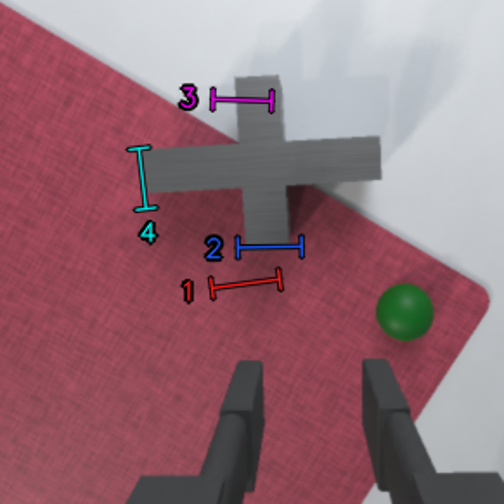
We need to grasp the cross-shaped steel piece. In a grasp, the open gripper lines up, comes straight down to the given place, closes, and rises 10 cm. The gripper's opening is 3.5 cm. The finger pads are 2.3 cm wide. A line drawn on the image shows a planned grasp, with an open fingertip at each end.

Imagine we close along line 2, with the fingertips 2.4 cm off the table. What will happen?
It swings in the fingers, since they grip too far from its center of mass.
